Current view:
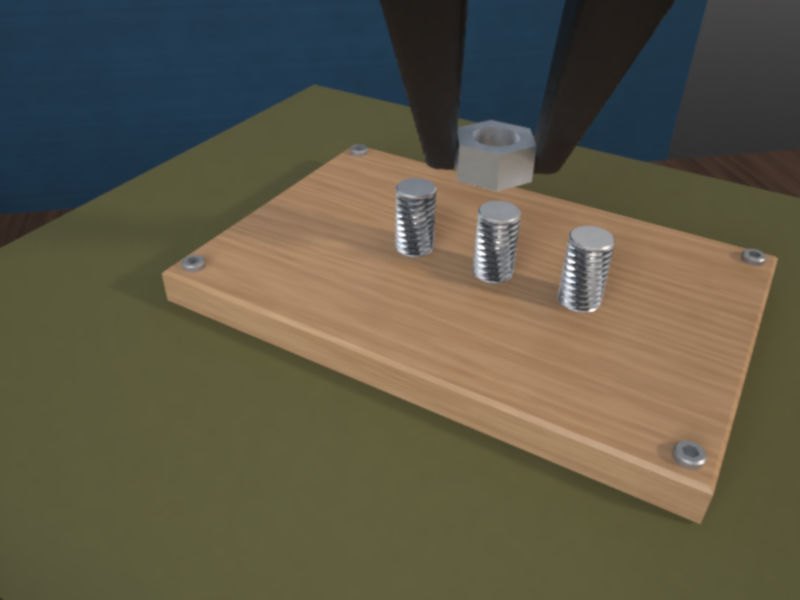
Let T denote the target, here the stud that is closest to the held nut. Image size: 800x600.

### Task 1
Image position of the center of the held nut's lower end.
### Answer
(492, 173)

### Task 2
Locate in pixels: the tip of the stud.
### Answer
(499, 210)

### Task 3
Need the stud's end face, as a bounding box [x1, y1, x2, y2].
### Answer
[478, 200, 520, 221]

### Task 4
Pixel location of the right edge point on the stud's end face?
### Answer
(520, 212)

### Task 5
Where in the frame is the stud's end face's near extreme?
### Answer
(498, 221)

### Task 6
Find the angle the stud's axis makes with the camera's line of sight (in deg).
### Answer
60.7°

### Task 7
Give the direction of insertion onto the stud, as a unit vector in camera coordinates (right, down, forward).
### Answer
[-0.01, 0.80, 0.60]

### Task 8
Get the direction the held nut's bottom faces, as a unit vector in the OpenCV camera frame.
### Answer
[-0.01, 0.81, 0.58]

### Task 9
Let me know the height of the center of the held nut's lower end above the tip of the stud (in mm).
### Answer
9.0 mm

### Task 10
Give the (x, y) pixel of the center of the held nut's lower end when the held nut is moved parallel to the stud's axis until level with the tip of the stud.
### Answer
(488, 209)

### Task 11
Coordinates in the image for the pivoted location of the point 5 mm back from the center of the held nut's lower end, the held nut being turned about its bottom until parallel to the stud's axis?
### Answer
(494, 152)

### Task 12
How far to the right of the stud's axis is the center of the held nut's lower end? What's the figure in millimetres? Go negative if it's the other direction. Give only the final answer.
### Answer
-2.6

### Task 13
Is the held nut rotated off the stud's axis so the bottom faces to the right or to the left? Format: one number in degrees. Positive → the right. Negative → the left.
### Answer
0.2
